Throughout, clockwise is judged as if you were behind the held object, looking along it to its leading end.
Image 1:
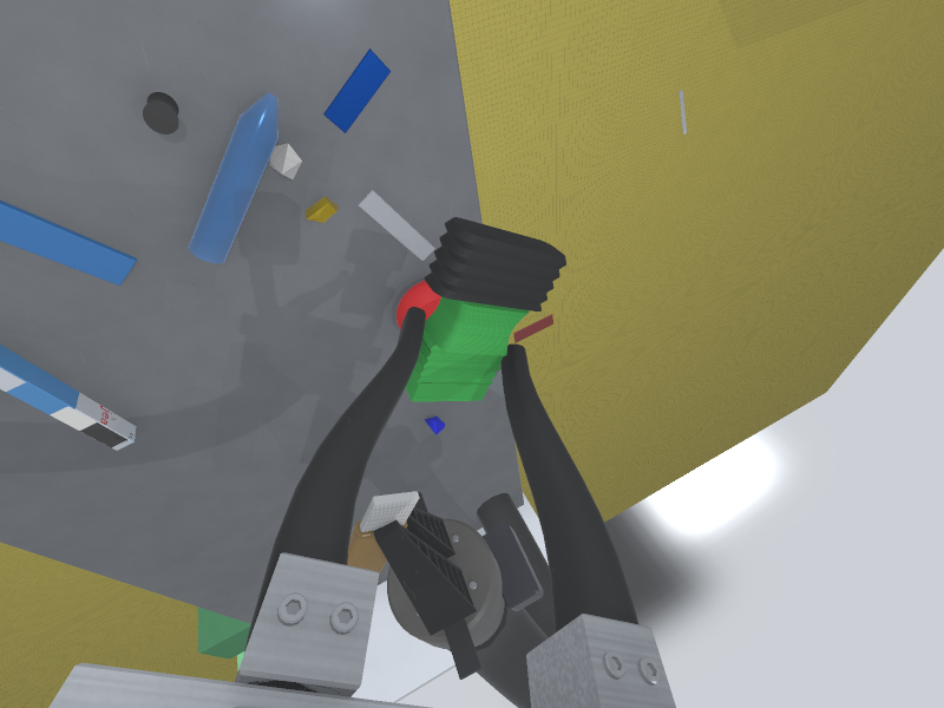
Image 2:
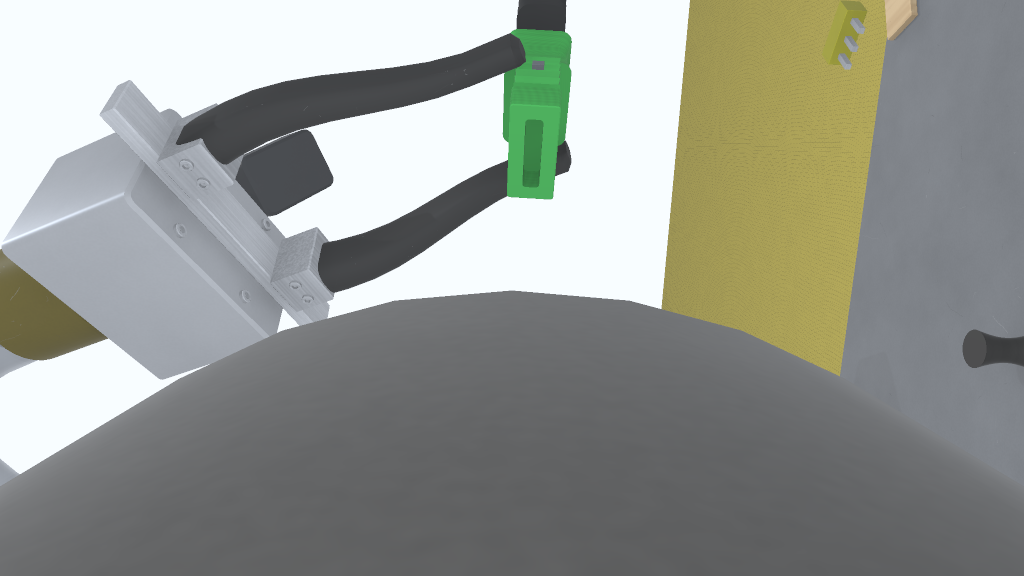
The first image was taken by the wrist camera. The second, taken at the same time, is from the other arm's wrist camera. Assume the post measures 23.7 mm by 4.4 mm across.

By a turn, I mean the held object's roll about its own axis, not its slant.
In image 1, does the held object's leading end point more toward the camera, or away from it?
away
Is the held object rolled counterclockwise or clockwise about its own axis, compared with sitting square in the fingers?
counterclockwise
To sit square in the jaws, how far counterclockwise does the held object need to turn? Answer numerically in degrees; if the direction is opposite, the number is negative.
-25
